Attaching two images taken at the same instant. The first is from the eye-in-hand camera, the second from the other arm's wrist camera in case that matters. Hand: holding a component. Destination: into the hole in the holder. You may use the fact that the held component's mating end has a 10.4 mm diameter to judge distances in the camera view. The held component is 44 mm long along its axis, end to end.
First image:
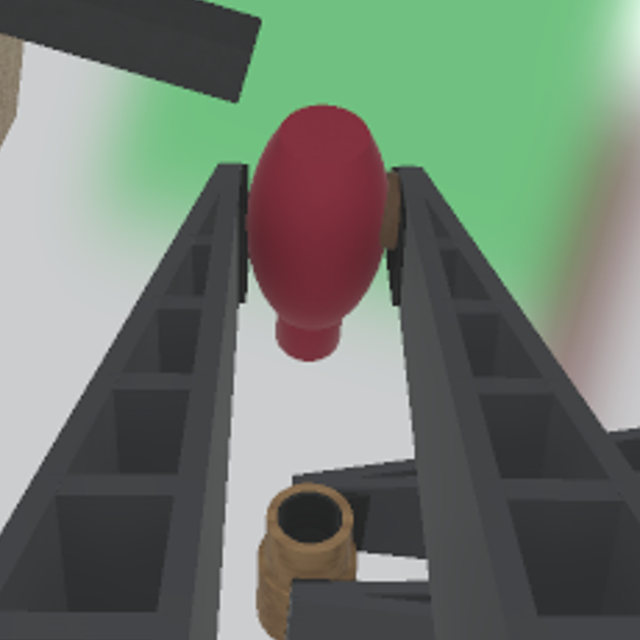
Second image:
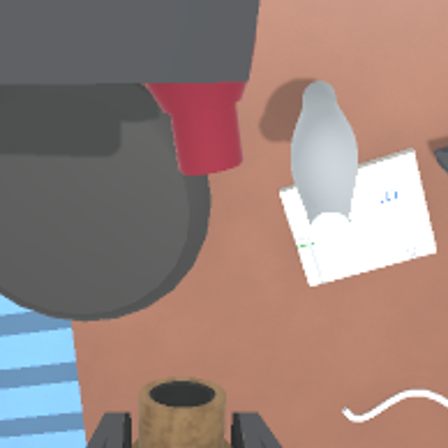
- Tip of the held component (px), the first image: (307, 337)
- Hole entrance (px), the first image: (309, 516)
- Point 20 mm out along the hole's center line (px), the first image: (314, 437)
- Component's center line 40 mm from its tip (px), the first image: (323, 154)
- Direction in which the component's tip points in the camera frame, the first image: [-0.05, 0.71, 0.70]
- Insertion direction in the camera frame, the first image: [-0.03, 0.82, 0.57]
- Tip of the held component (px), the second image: (211, 166)
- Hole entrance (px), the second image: (182, 393)
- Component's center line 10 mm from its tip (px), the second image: (202, 101)
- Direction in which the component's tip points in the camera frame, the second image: [0.17, 0.87, 0.45]
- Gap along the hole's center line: 38.8 mm
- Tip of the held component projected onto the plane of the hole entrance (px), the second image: (205, 390)
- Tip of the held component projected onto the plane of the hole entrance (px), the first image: (300, 498)
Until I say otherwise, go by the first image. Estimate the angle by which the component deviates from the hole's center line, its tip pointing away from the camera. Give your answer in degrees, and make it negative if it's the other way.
10
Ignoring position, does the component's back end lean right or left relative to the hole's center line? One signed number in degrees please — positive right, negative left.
1
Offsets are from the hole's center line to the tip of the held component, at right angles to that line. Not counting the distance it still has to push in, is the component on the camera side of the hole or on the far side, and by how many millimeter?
On the far side, 4.1 mm.
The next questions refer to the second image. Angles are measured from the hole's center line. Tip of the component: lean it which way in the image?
Left
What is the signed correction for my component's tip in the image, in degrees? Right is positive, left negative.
-10°
